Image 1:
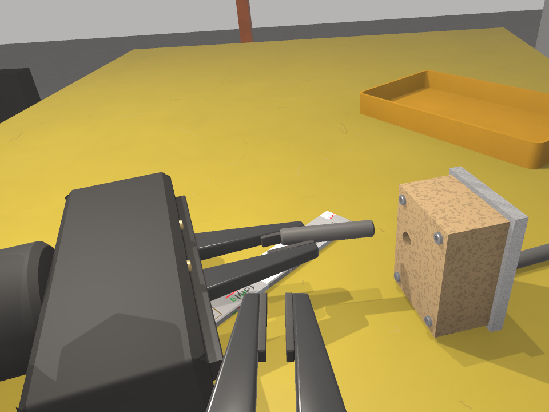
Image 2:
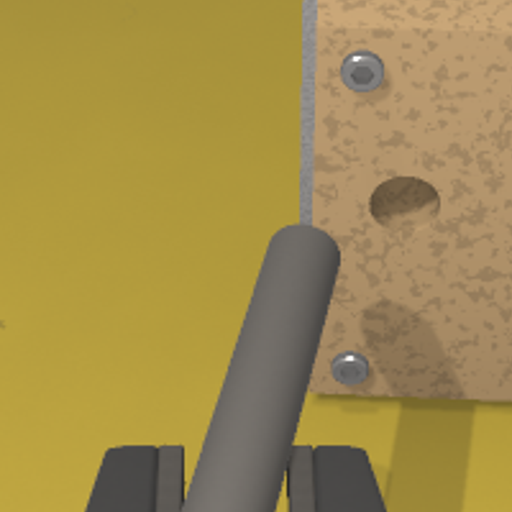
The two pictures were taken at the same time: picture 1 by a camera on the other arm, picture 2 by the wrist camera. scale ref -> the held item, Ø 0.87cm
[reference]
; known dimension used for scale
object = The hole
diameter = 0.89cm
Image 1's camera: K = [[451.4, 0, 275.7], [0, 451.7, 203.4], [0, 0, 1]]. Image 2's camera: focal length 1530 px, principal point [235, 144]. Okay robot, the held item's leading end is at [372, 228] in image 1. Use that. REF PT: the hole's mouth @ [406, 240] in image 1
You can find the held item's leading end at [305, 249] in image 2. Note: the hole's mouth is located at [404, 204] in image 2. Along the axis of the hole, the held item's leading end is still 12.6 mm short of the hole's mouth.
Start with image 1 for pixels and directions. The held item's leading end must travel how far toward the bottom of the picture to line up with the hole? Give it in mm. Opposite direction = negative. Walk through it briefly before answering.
Leading end at [372, 228], hole at [406, 240]
Gap along the axis ≈ 12.6 mm
Pushed straight in, it lands at [396, 223]
Its miss has a component of 18.9 px toward the top of the picture
Scale that way ≈ 2.03 px/mm
Offset = 18.9 / 2.03 = 9.3 mm
Answer: 9.3

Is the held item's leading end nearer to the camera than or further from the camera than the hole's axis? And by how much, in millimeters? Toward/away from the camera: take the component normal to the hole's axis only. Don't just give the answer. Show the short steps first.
Image 1: leading end at [372, 228], hole at [406, 240]
Image 2: leading end at [305, 249], hole at [404, 204]
Let g be the gap along the axis, d the offset away from image 1's camera, and s the offset downward in image 1
s ≈ -9.3 mm
In image 1 it looks 14.6 mm out along the axis: 0.92 g + 0.39 d + 0.01 s = 14.6
In image 2 it looks -11.7 mm across the axis (right is positive): -0.84 d + 0.55 s = -11.7
Solving: g = 12.6 mm, d = 7.8 mm
Answer: further, 7.8 mm

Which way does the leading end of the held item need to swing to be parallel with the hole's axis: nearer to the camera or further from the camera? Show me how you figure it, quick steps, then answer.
If it were straight, the held item would be seen about 71° from end-on
It's seen about 77° from end-on
Its back end leans 77 - 71 = 6° further from the camera, so its leading end points nearer to the camera
Answer: further
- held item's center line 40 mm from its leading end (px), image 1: [293, 236]
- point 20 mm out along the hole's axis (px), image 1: [367, 248]
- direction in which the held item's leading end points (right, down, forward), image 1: [1.00, -0.10, 0.02]
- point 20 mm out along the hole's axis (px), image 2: [408, 311]
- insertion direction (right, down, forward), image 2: [0.07, -0.57, 0.82]
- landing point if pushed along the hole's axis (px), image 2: [309, 185]
